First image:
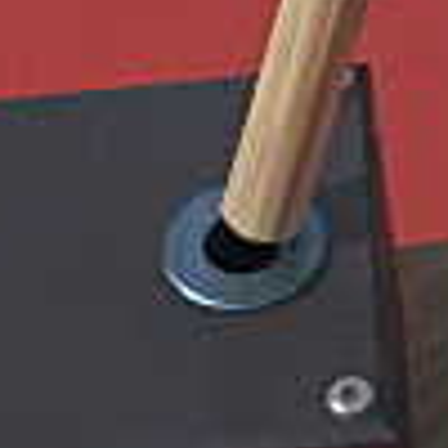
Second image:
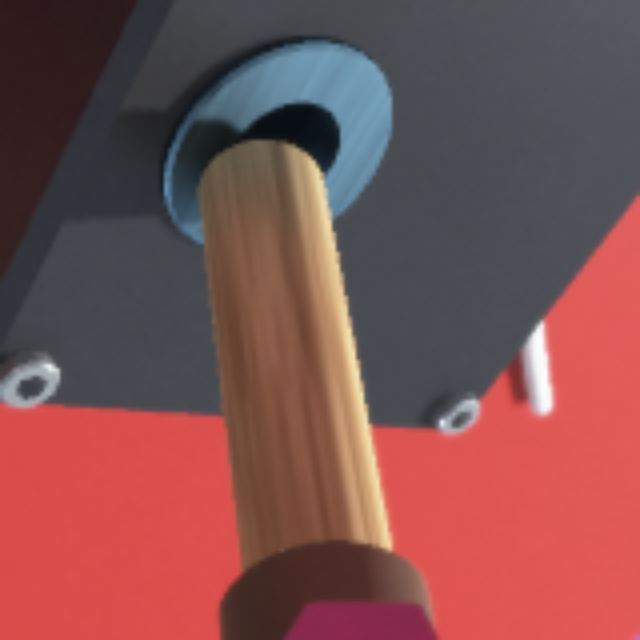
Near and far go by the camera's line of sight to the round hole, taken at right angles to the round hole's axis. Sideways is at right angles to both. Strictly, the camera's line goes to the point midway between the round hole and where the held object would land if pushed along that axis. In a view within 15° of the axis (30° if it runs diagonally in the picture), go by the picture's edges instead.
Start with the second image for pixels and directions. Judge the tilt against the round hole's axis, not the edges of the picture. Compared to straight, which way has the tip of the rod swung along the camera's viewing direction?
Away from the camera
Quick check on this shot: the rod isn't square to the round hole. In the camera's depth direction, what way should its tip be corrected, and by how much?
Toward the camera, 13°
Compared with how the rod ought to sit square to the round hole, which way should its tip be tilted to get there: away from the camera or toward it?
Toward it
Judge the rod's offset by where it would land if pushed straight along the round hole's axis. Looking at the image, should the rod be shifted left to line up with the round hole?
No
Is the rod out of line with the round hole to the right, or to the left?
left
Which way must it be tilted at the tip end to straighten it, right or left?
left
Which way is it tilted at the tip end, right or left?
right
